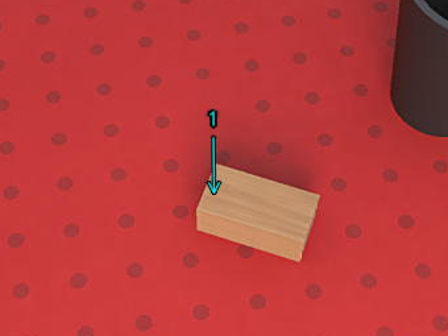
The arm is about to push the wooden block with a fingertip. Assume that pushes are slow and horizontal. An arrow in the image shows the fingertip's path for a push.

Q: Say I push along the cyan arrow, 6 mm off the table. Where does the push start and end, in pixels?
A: From (213, 137) to (214, 192)

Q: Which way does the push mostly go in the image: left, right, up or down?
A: down

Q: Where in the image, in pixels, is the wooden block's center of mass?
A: (257, 212)

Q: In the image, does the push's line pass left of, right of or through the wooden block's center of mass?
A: Left of it

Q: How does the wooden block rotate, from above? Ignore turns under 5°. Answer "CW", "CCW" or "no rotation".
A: CCW
